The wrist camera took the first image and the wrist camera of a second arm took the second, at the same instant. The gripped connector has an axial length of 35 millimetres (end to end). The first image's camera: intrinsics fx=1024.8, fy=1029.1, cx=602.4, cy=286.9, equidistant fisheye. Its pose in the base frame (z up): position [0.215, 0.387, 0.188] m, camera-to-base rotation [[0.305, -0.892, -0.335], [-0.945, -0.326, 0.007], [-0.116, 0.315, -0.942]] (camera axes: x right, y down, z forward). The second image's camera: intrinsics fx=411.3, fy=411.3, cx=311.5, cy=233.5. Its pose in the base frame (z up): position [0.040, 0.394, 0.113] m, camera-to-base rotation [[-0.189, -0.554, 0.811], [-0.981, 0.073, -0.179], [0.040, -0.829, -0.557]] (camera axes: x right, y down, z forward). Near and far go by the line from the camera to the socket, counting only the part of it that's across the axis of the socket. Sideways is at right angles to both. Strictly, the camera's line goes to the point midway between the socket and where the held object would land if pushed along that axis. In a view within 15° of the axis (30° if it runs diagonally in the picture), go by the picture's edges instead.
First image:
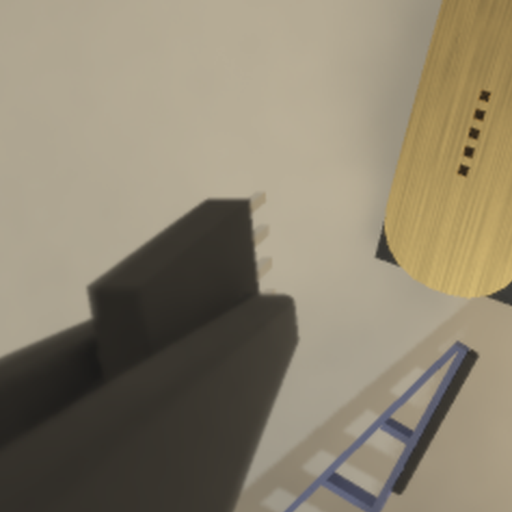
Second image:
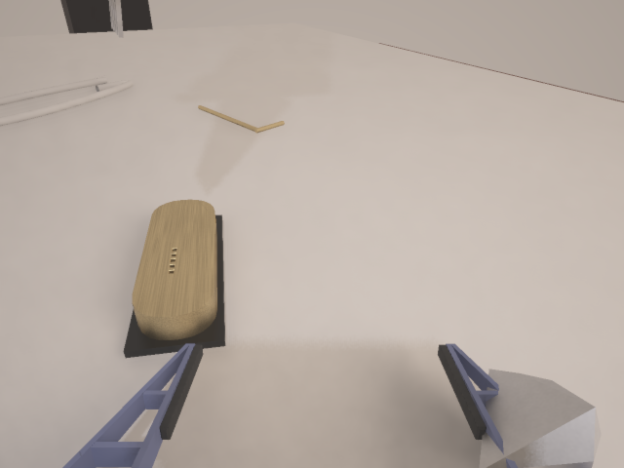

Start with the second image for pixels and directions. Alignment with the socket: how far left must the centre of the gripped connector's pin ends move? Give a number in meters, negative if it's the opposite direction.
-0.0033

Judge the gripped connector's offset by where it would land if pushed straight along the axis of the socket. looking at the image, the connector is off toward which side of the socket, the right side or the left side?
the left side

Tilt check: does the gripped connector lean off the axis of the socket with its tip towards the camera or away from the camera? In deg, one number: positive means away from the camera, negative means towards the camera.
0

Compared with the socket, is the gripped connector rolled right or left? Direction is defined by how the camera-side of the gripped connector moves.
Right

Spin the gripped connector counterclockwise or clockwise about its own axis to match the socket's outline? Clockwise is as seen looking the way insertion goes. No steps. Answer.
Clockwise
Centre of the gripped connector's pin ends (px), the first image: (267, 261)
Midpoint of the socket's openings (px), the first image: (473, 133)
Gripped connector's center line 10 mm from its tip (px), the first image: (236, 294)
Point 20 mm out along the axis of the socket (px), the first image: (443, 155)
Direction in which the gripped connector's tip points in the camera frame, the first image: [0.00, -0.33, 0.94]
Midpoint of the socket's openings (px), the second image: (172, 260)
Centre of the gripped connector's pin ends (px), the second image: (117, 32)
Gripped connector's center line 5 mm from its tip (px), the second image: (115, 12)
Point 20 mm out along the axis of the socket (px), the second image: (164, 215)
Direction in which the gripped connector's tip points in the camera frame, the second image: [-0.15, 0.84, 0.51]
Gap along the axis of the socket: 0.0792 m
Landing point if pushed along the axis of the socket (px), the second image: (163, 261)
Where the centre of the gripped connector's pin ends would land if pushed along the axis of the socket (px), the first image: (455, 130)
